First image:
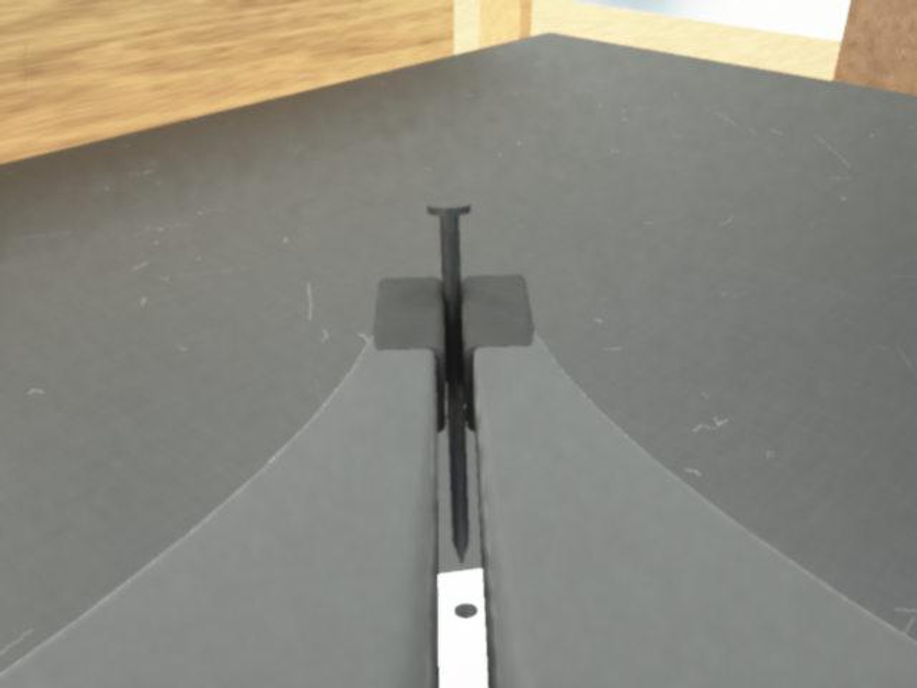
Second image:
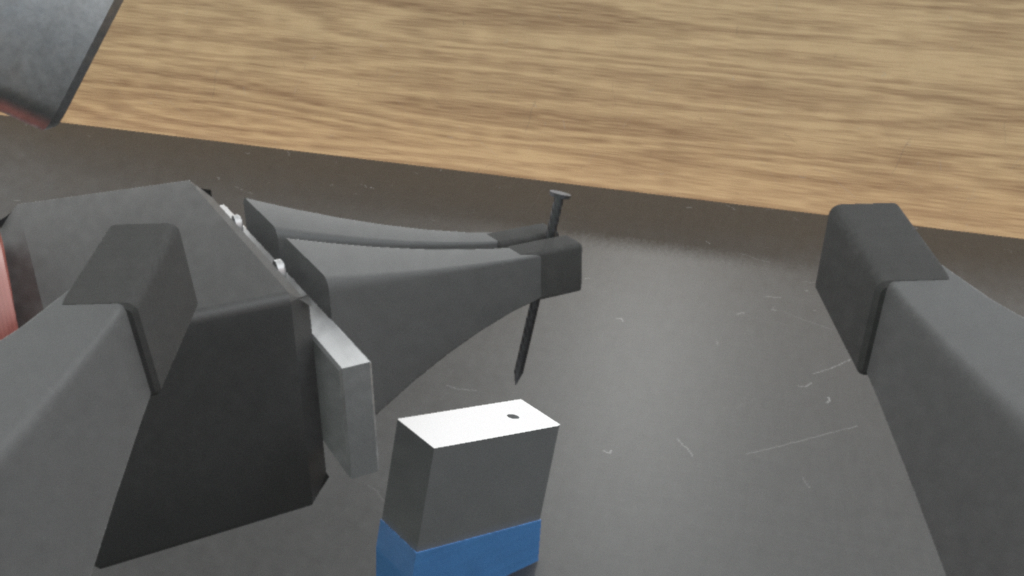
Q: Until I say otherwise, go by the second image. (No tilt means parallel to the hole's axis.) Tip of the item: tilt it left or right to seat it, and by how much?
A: Right by 2°
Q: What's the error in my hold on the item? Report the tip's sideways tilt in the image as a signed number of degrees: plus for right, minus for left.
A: -2°
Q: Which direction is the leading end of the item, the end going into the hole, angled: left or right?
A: left
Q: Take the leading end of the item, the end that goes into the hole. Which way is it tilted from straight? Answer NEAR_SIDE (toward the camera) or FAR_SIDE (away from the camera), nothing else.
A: NEAR_SIDE
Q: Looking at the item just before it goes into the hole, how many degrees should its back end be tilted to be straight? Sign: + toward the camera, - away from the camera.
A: +2°
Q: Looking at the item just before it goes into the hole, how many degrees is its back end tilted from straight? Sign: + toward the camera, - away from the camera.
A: -2°
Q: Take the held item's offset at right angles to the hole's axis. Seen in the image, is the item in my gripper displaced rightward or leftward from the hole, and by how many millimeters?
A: Leftward, 1 mm
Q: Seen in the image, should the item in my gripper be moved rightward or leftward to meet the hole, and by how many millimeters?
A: Rightward, 1 mm
